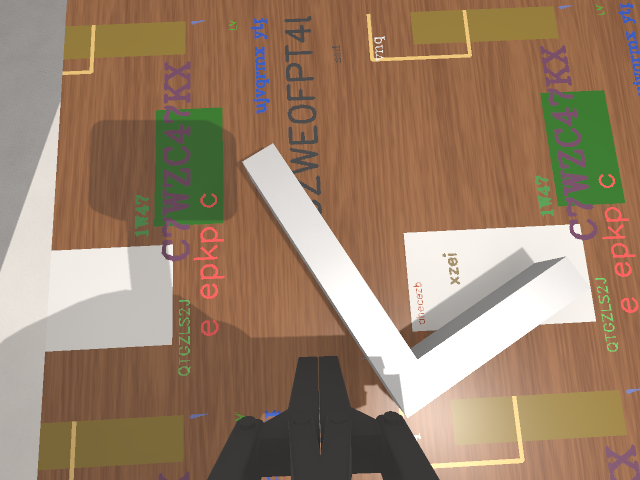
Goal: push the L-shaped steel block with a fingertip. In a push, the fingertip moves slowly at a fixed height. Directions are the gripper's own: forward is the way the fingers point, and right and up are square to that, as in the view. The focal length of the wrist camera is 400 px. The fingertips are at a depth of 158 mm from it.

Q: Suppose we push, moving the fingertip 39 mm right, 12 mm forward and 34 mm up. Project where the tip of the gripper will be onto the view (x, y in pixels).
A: (410, 275)

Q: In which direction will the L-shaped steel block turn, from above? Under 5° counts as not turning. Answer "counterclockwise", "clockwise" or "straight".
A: straight

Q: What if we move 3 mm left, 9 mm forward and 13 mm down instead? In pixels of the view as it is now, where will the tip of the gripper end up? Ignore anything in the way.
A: (311, 389)
